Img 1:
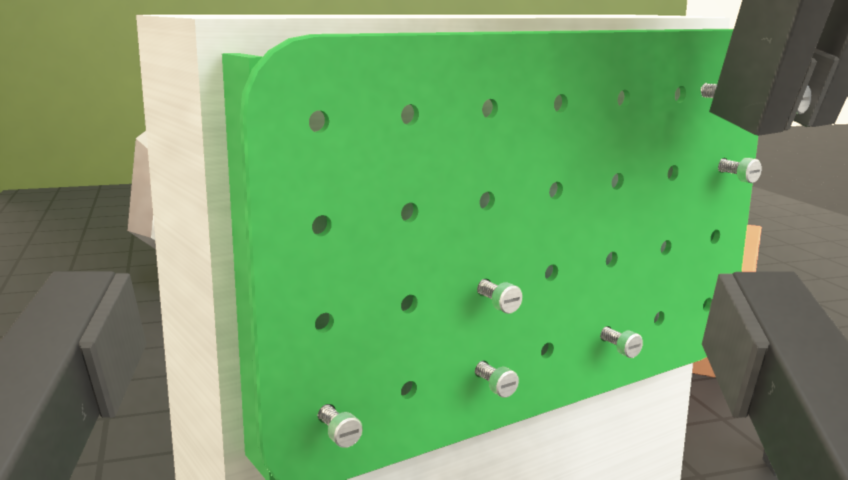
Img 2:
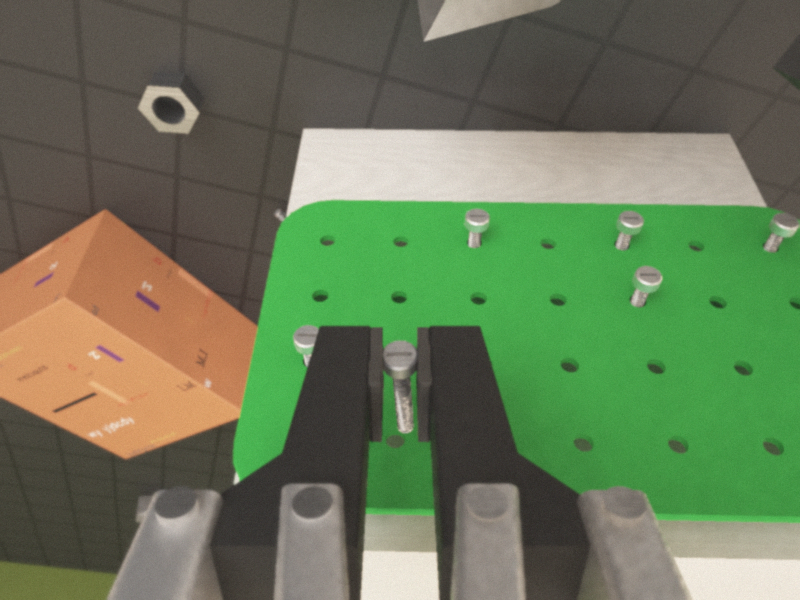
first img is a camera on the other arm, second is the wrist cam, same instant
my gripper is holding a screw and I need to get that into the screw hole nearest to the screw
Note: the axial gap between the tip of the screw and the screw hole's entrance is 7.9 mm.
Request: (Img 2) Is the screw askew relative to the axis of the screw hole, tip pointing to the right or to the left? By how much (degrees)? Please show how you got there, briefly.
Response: Tip at (405, 426)
20 mm back along its center line: (400, 364)
If it were straight, that would be at (406, 362)
The difference has a component of 6.0 px to the left
At about 6.31 px/mm, that's 6.0 / 6.31 = 1.0 mm
Its back end leans asin(1.0 / 20) = 3° that way, so its tip points to the right
So: Right, 3 deg
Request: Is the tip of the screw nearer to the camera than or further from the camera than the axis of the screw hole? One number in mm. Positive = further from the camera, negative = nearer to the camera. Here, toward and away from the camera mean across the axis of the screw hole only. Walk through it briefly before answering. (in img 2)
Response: Img 2: tip at (405, 426), screw hole at (395, 439)
Img 1: tip at (704, 90), screw hole at (680, 94)
Let g be the gap along the axis, d the offset away from img 2's camera, and s the offset to the right in img 2
s ≈ 1.9 mm
In img 2 it looks 2.2 mm out along the axis: 0.48 g + 0.88 d - 0.01 s = 2.2
In img 1 it looks 4.8 mm out along the axis: 0.77 g + 0.09 d - 0.63 s = 4.8
Solving: g = 8.0 mm, d = -1.8 mm
So: -1.8
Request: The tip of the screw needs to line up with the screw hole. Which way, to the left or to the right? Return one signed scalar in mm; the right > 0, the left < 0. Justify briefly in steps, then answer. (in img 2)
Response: Tip at (405, 426), screw hole at (395, 439)
Gap along the axis ≈ 7.9 mm
Pushed straight in, it lands at (405, 447)
Its miss has a component of 10.0 px to the right
Scale that way ≈ 5.22 px/mm
Offset = 10.0 / 5.22 = 1.9 mm
So: -1.9
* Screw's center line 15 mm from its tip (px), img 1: (767, 96)
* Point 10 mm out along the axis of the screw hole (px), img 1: (717, 98)
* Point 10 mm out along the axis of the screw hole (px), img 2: (394, 412)
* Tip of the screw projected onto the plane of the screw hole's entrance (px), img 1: (675, 87)
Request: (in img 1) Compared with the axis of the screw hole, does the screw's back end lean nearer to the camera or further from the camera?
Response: Further
